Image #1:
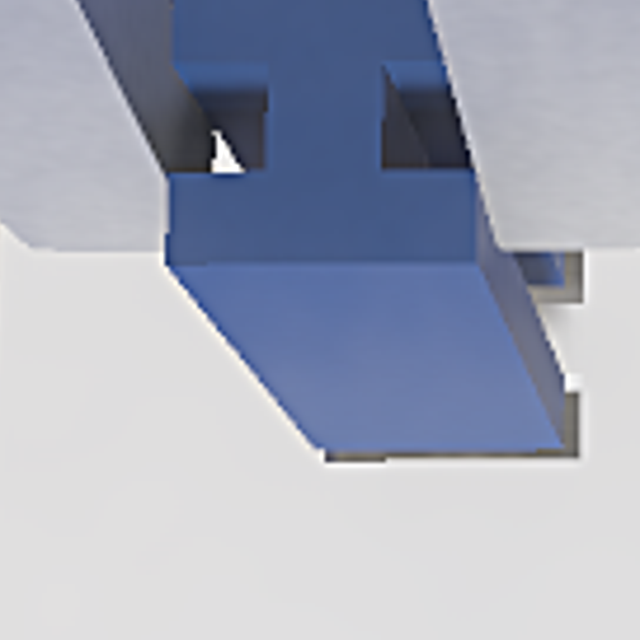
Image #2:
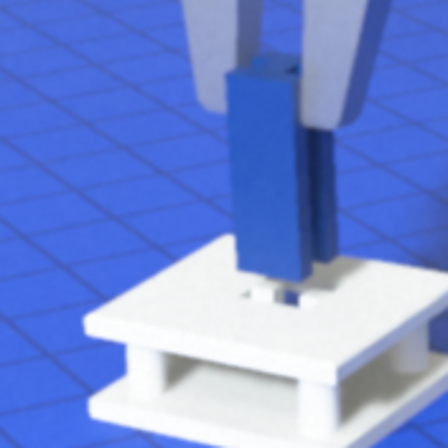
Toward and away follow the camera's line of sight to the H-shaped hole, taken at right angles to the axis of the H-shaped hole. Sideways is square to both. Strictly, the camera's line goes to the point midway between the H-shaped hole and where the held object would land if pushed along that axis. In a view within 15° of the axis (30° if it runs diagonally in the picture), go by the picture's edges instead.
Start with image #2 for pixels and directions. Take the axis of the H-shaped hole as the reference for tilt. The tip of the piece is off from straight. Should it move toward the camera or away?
toward
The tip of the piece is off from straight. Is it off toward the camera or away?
away
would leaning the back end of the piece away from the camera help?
yes
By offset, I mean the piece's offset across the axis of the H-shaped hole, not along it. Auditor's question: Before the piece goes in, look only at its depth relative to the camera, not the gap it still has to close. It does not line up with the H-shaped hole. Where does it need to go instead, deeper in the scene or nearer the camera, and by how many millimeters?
Deeper in the scene, 1 mm
